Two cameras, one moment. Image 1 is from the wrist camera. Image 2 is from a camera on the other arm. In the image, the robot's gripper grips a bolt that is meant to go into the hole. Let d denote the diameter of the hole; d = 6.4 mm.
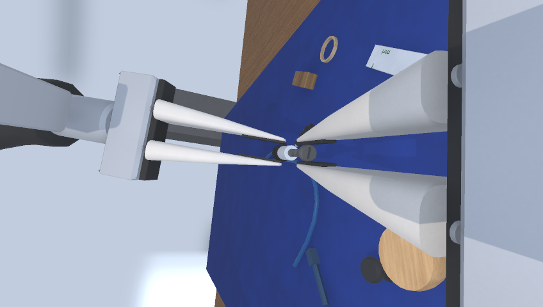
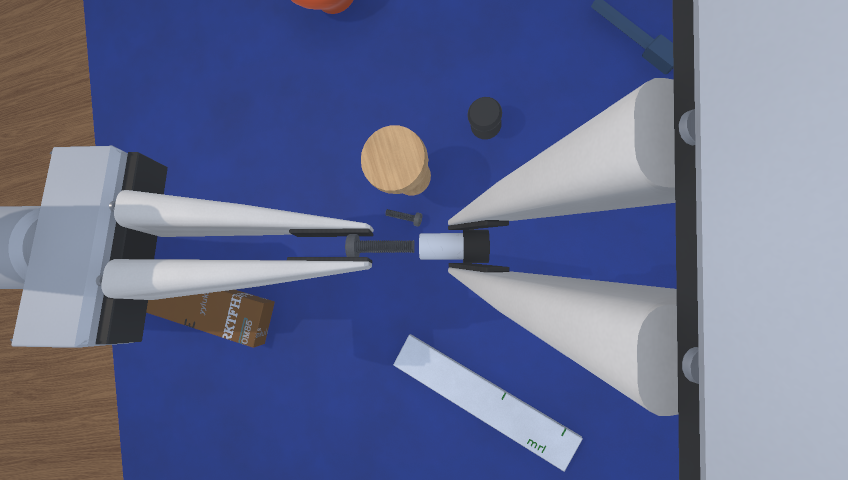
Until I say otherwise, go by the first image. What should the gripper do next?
It's lined up and straight, so push it straight in.
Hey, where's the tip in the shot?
[292, 152]
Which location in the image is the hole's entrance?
[291, 152]
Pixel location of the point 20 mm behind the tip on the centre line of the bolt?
[302, 153]
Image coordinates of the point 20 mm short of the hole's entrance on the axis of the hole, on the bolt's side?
[301, 152]
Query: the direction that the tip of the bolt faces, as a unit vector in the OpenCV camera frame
[-0.26, -0.01, 0.96]
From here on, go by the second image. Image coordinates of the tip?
[414, 246]
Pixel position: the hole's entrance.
[420, 246]
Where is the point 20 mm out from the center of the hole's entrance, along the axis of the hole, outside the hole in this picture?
[376, 246]
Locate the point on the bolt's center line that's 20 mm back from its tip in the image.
[370, 246]
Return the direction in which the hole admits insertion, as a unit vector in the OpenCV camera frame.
[1.00, 0.00, -0.08]
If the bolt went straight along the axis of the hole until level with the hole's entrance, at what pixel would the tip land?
[420, 246]
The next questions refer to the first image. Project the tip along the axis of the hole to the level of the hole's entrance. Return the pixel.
[291, 152]
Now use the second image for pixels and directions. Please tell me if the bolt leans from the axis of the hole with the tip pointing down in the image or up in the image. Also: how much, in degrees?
0°
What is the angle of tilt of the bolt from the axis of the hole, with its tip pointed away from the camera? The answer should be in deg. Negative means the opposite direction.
0
